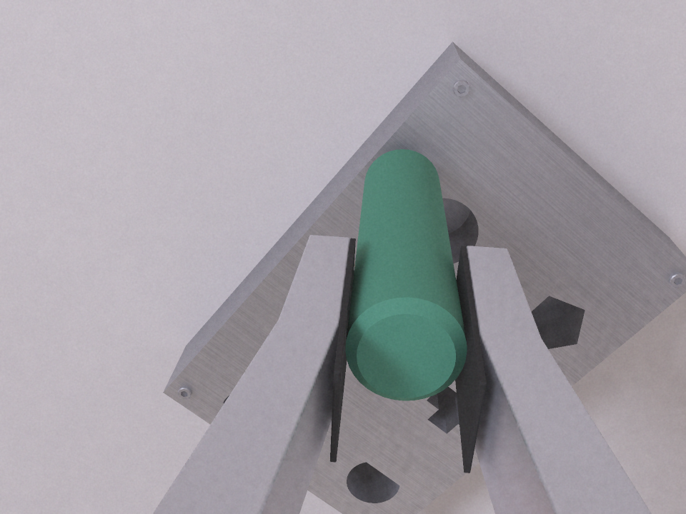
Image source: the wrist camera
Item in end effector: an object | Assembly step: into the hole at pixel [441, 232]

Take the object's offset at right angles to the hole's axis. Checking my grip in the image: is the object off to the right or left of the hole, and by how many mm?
Left, 10 mm

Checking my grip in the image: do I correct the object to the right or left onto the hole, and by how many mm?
Right, 10 mm

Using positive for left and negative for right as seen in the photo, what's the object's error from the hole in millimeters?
+10 mm

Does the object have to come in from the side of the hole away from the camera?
No

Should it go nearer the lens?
No

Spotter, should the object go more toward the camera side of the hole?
No
